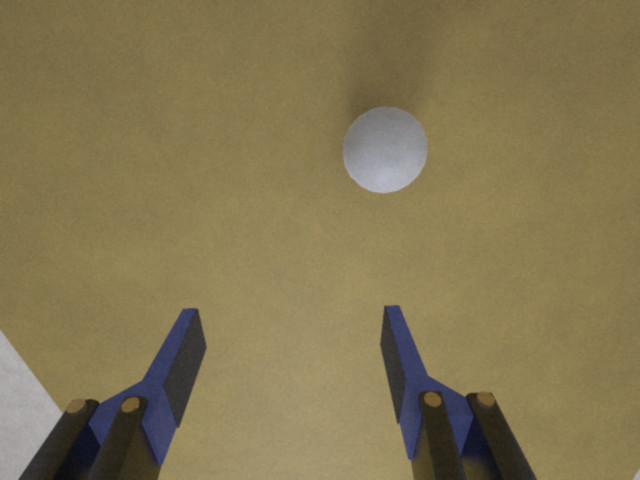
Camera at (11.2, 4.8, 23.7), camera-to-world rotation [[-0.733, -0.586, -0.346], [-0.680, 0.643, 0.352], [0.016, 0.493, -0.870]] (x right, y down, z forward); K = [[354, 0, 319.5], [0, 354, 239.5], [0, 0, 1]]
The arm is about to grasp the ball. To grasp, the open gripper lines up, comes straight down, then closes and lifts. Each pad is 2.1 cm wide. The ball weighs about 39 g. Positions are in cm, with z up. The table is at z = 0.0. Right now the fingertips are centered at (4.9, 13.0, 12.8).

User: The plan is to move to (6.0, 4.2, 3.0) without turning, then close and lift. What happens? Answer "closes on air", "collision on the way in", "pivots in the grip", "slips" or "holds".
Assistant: slips

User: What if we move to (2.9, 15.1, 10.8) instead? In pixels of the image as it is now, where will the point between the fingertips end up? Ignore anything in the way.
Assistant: (297, 341)
